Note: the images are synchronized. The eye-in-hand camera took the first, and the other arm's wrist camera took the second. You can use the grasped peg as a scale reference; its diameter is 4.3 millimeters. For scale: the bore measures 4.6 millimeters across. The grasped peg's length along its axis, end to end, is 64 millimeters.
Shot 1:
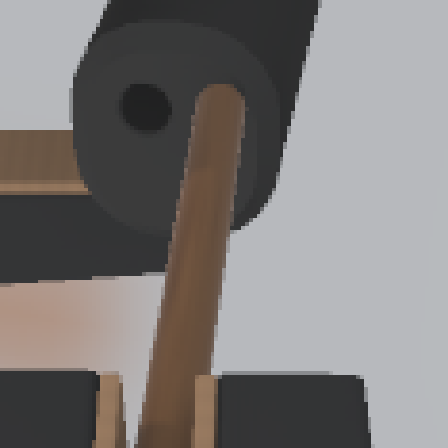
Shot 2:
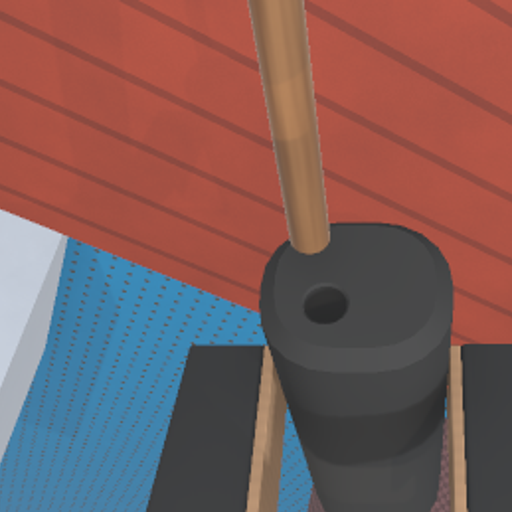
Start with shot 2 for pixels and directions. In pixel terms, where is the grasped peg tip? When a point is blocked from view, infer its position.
[310, 240]
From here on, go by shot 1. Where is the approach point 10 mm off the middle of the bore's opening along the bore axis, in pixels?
[124, 164]
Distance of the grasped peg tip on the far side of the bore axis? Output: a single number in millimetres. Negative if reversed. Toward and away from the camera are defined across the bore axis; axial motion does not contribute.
-3.9
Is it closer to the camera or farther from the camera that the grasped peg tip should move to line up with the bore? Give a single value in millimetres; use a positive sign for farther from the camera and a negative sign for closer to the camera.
3.9
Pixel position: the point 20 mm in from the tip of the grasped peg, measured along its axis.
[202, 226]
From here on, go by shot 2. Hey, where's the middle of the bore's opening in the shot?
[325, 303]
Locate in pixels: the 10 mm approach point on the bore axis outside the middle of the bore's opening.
[314, 245]
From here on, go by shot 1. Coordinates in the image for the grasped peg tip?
[221, 104]
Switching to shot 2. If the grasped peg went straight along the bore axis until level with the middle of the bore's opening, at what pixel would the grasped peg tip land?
[311, 248]
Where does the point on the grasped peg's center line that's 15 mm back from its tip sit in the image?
[294, 129]
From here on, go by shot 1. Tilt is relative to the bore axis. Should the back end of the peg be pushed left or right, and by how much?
Left, 4.0°
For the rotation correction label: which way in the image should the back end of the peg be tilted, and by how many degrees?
Left, 4.0°
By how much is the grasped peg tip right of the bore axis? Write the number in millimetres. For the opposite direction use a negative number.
6.1
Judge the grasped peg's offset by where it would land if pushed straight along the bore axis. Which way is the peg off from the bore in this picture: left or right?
right
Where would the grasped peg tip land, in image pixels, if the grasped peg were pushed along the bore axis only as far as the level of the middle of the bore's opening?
[223, 97]
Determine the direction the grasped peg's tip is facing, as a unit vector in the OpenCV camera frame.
[0.05, -0.70, 0.72]
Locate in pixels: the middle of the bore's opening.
[145, 109]
